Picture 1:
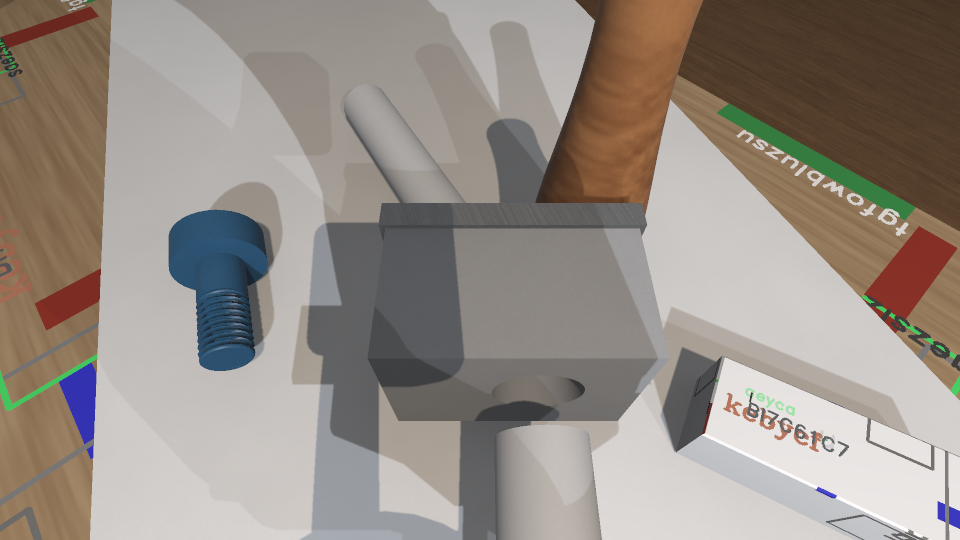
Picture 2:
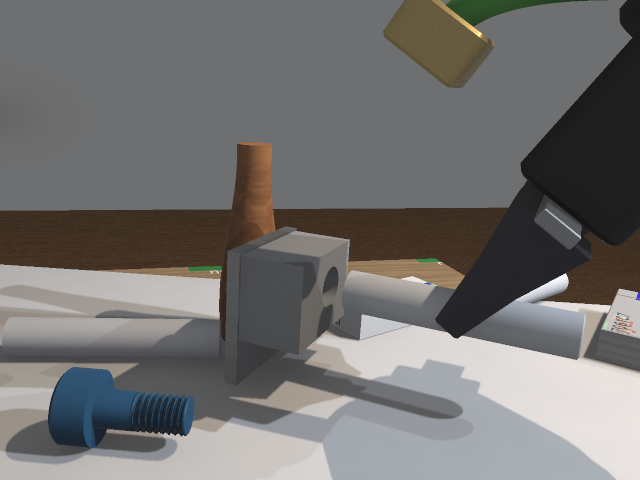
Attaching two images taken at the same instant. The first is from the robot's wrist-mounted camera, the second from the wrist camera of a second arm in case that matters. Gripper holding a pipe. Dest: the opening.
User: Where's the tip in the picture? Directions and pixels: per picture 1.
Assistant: [541, 437]
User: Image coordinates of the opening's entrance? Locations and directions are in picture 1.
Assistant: [538, 392]
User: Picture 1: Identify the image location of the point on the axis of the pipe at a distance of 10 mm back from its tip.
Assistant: [544, 487]
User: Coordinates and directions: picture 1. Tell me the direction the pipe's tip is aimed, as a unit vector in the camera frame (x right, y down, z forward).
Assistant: [0.00, -0.84, 0.55]
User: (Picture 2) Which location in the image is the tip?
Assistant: [349, 290]
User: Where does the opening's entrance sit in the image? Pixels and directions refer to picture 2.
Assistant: [330, 287]
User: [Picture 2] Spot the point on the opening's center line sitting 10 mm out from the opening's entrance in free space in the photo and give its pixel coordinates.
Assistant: [349, 290]
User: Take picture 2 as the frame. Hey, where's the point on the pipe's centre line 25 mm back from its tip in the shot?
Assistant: [397, 300]
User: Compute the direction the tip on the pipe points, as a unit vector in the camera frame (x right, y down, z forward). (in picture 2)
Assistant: [-0.91, -0.15, 0.37]
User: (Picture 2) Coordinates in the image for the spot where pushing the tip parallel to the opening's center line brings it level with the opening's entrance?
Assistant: [330, 286]
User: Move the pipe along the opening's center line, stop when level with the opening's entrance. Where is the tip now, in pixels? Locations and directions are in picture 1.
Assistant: [538, 392]
